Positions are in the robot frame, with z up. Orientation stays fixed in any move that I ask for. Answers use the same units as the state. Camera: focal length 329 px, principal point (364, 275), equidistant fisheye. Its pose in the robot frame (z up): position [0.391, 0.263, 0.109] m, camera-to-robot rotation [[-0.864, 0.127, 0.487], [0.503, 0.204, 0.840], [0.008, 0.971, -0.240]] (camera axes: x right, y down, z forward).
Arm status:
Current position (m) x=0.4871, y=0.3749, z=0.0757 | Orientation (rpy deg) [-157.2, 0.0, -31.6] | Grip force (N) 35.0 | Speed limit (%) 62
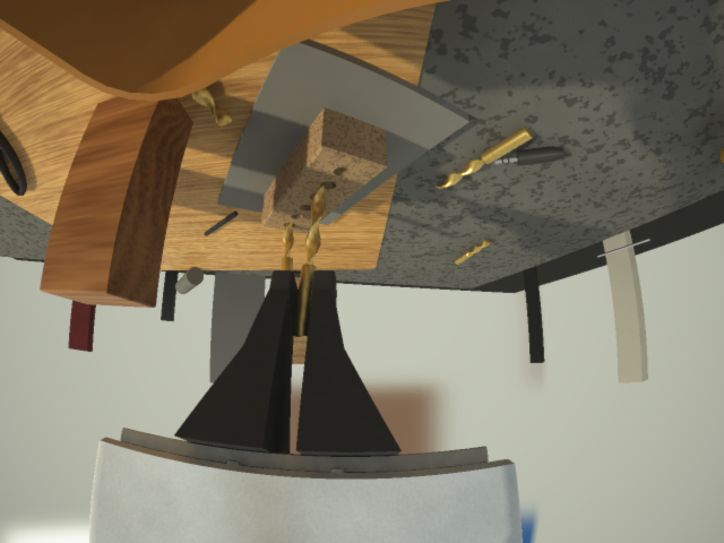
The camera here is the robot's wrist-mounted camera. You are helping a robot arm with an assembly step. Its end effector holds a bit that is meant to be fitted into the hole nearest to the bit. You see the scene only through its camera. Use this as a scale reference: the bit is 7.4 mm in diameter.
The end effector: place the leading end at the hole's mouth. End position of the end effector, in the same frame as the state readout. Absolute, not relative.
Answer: x=0.4827, y=0.3747, z=0.0753
